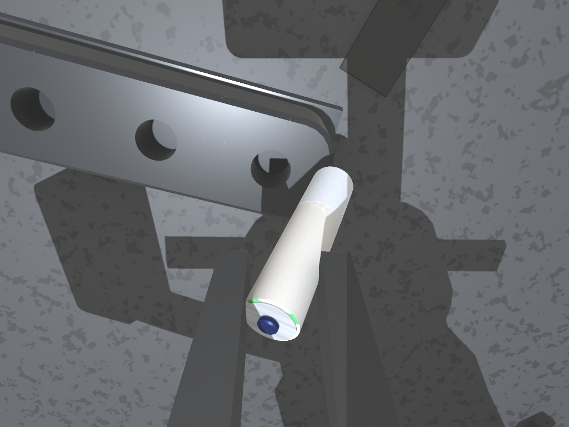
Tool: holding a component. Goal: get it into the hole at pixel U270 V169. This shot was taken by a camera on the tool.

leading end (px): [333, 183]
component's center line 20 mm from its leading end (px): [310, 232]
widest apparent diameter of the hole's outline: 40 px
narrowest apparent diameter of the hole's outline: 38 px
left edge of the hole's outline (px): [250, 172]
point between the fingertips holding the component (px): [284, 264]
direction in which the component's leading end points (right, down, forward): [0.34, -0.58, 0.74]
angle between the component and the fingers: 21 degrees
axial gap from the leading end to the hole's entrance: 9.3 mm
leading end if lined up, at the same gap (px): [269, 181]
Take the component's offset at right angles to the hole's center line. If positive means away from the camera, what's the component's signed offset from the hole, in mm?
+3.0 mm
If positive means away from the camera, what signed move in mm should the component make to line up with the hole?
-3.0 mm
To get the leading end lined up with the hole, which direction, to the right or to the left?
left
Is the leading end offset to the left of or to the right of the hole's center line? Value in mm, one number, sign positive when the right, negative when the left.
15.9
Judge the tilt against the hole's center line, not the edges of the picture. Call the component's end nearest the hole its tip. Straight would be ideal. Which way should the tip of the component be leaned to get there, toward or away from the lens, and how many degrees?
Away from the lens, 10°
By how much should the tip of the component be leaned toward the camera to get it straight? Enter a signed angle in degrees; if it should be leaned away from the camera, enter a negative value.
-10°
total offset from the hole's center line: 16.1 mm
